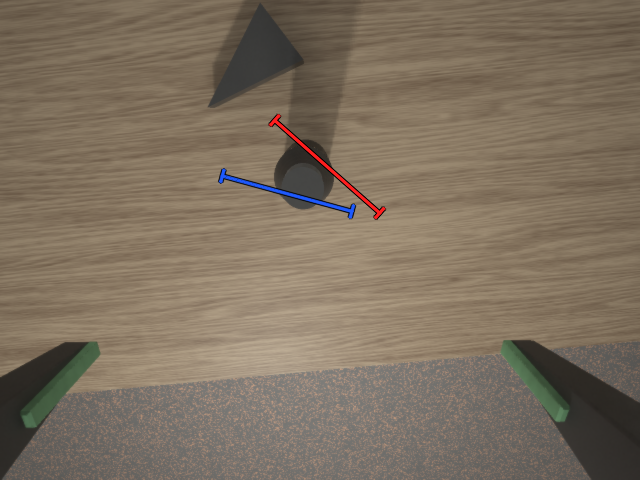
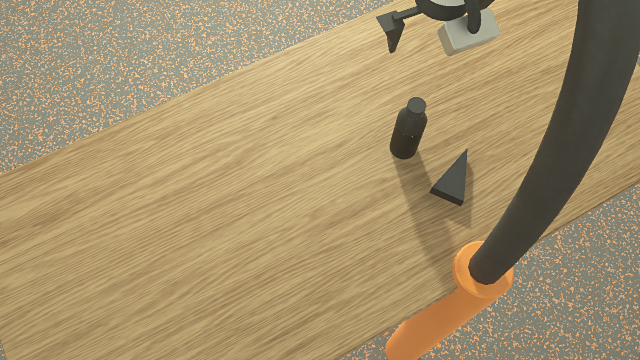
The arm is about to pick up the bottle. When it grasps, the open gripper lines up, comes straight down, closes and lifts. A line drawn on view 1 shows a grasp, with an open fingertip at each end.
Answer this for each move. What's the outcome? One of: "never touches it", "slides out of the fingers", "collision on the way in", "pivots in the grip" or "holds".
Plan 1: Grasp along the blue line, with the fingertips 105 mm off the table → slides out of the fingers
